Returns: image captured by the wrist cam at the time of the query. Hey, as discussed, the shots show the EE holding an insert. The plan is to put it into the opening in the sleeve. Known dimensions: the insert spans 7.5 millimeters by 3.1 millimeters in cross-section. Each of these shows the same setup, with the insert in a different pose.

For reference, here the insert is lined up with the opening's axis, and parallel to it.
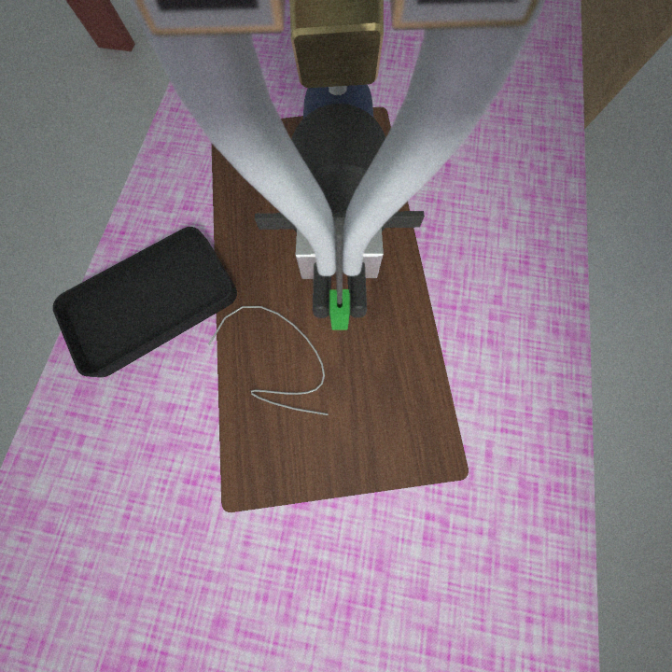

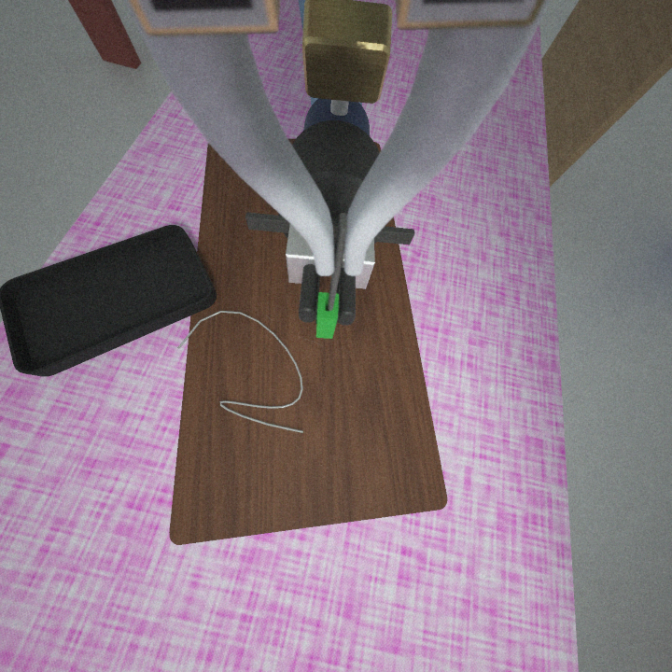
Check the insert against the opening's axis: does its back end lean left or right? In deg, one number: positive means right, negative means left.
0.0
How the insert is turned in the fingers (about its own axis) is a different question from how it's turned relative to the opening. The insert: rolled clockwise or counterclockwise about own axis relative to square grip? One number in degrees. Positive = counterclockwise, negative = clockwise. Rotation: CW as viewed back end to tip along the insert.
0.7
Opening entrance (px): (328, 305)
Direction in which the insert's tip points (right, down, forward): [-0.09, 0.31, 0.95]

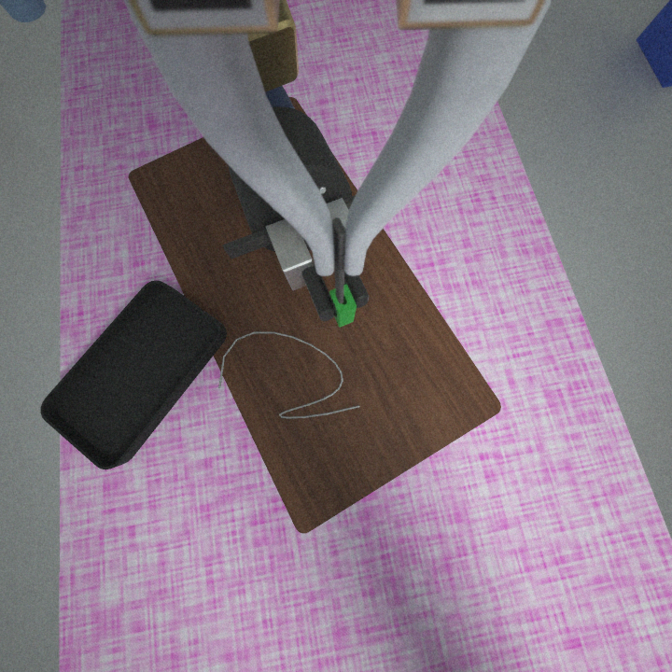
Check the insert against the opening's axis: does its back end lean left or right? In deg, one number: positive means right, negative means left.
-0.2
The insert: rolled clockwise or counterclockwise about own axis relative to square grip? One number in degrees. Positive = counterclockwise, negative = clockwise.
21.7
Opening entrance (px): (343, 298)
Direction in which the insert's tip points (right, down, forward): [0.02, 0.22, 0.98]

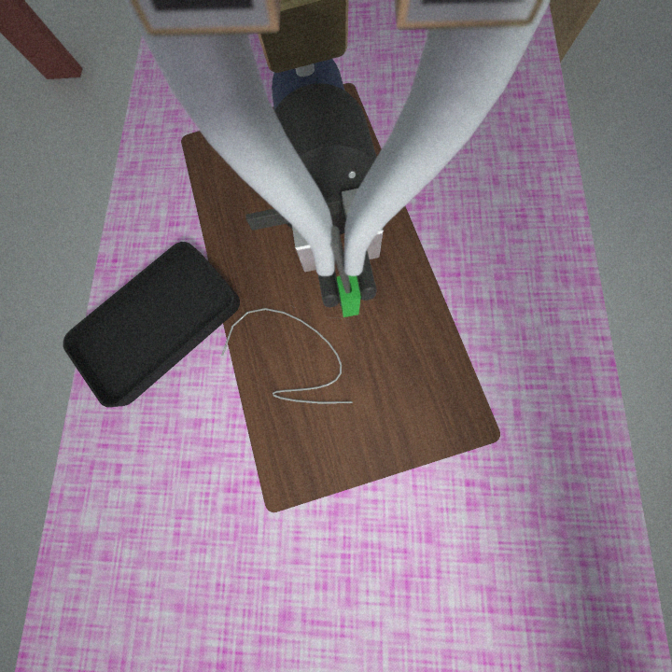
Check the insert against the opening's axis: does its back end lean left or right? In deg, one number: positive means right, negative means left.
-3.1
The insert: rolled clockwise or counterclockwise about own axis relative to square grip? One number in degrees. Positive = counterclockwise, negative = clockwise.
-1.1
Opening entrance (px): (348, 287)
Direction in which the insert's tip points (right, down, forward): [0.11, 0.07, 0.99]

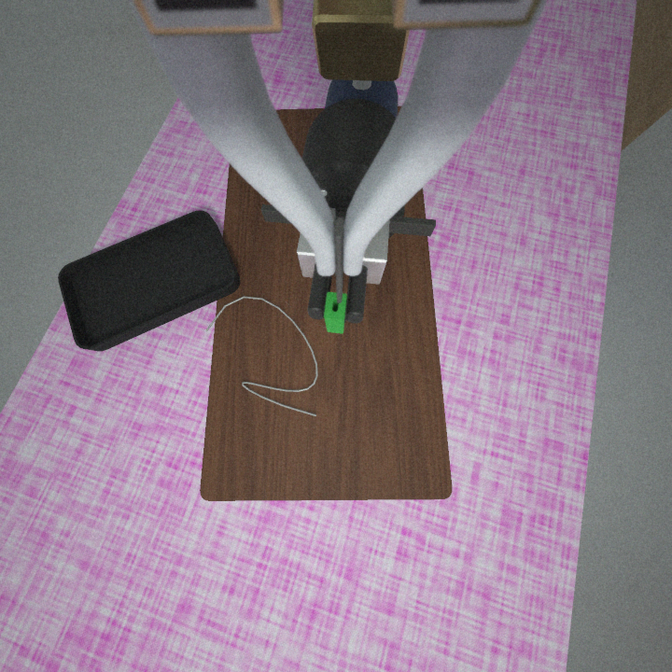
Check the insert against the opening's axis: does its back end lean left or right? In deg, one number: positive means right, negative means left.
0.0
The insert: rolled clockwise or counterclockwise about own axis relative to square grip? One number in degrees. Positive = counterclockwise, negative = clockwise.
-6.0
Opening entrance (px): (335, 305)
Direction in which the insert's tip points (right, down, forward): [0.02, 0.20, 0.98]

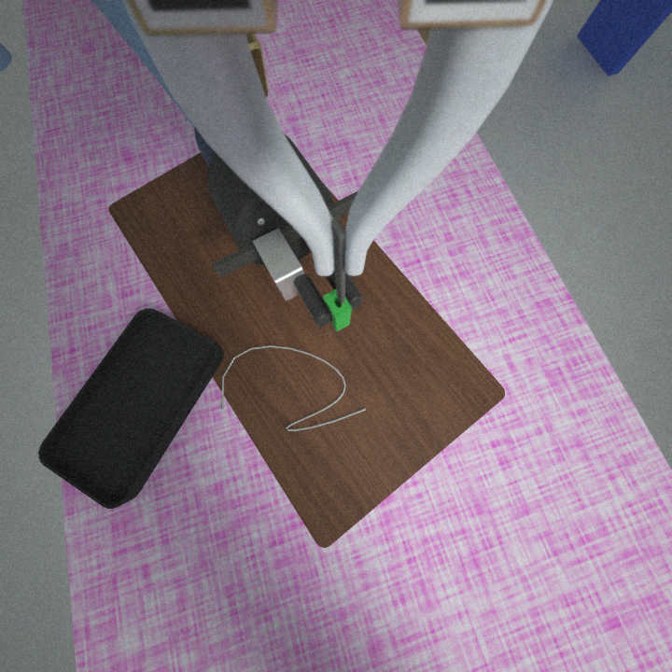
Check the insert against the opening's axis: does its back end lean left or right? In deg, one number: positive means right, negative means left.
-0.8
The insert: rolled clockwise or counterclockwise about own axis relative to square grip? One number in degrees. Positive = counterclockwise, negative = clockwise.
26.4
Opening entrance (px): (337, 302)
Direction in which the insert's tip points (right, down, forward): [0.03, 0.21, 0.98]

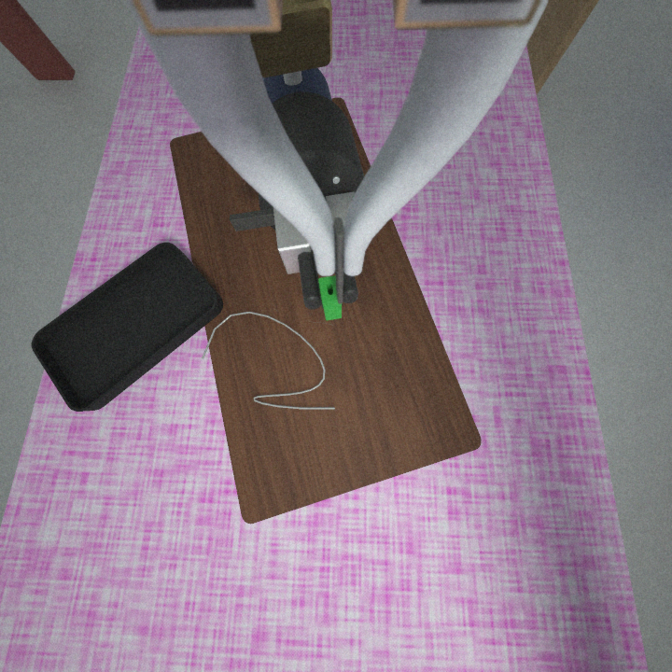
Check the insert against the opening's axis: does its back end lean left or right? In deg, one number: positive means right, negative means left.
0.0
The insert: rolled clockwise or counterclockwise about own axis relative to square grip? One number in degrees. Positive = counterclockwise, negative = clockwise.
9.8
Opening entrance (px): (330, 289)
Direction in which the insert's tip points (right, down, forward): [0.02, 0.22, 0.98]

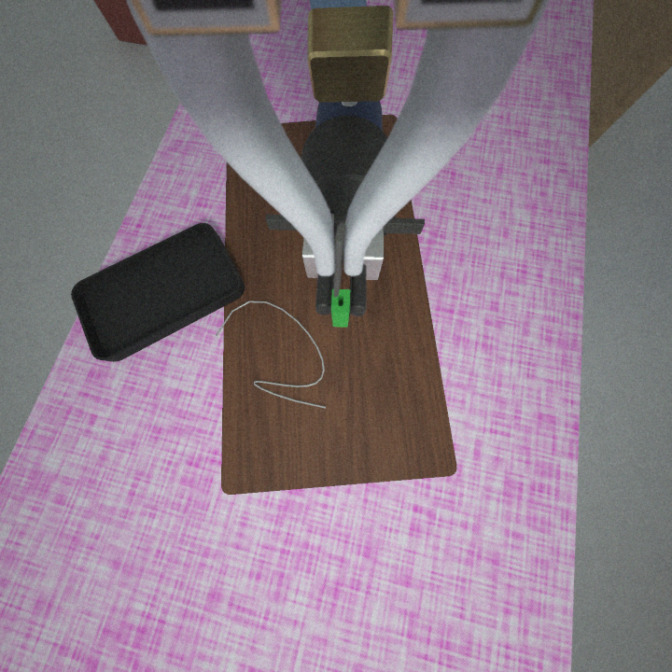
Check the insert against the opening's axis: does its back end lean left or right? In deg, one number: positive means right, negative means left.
1.9
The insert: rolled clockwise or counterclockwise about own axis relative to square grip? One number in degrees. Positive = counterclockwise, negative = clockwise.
-11.7
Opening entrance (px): (340, 300)
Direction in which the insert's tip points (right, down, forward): [-0.02, 0.12, 0.99]
